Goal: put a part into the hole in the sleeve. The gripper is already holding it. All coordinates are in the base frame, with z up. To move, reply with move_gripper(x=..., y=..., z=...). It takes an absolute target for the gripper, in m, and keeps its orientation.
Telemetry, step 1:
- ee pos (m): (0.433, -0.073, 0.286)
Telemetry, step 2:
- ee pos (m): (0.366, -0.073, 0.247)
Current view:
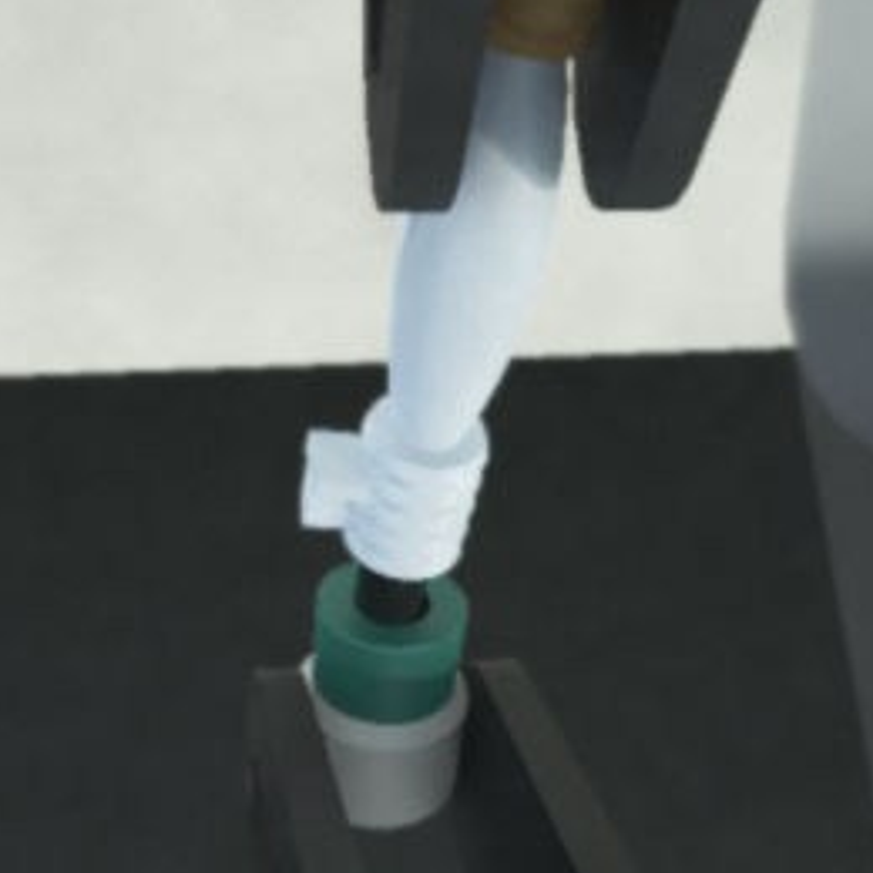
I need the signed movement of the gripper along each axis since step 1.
(-0.067, 0.000, -0.039)
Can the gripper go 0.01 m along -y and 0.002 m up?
move_gripper(x=0.366, y=-0.083, z=0.249)
